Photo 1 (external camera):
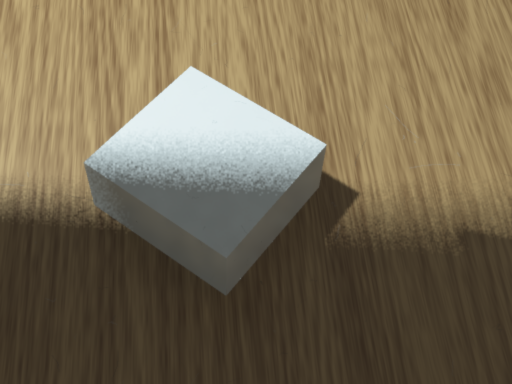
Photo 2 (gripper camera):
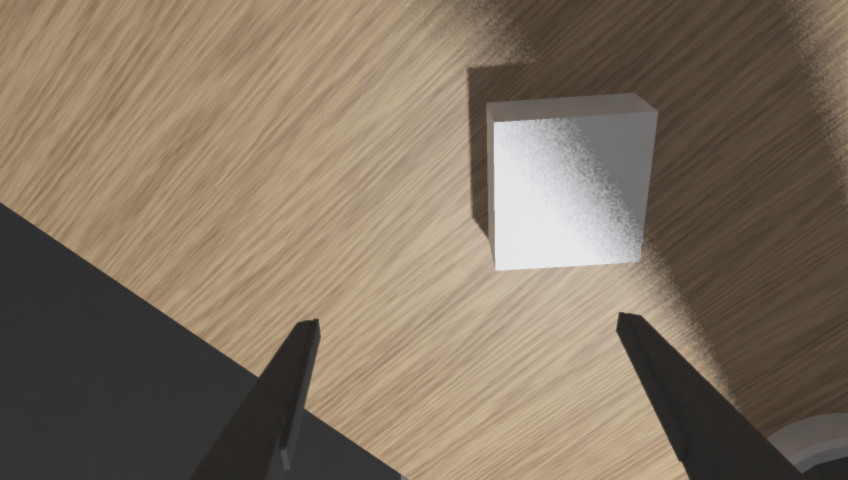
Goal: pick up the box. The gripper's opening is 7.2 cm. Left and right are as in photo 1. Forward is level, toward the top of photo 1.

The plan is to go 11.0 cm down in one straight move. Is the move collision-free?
No.
